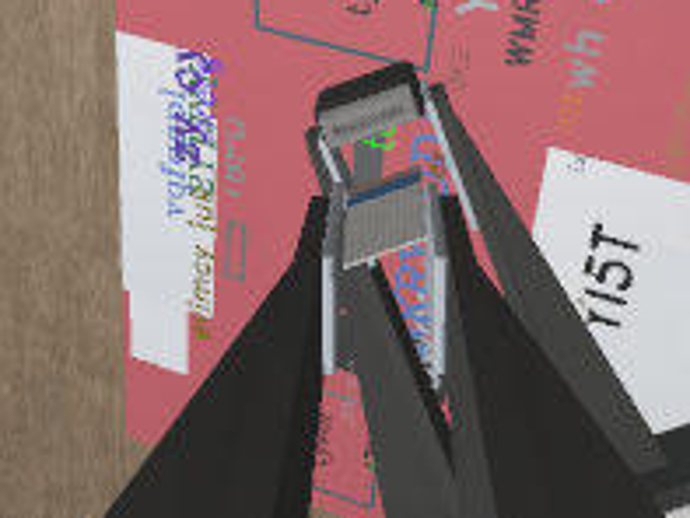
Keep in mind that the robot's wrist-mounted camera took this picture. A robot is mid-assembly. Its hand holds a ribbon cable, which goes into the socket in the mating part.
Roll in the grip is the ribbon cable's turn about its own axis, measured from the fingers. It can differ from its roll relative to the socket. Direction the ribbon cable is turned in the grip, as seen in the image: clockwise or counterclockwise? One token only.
counterclockwise

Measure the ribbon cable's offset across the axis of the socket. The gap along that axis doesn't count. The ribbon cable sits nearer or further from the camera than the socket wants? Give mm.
Further, 5 mm.

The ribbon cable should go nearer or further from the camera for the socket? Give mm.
Nearer, 5 mm.
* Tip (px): (384, 179)
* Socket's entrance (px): (369, 119)
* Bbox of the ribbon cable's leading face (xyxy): [348, 164, 421, 195]
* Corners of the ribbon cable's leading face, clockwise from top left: (348, 189), (419, 164), (421, 169), (350, 195)
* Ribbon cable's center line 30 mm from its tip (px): (384, 236)
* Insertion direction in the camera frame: [-0.03, -0.24, 0.97]
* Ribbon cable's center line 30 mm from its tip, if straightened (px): (384, 236)
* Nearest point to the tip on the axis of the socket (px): (367, 152)
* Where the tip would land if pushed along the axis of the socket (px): (384, 144)
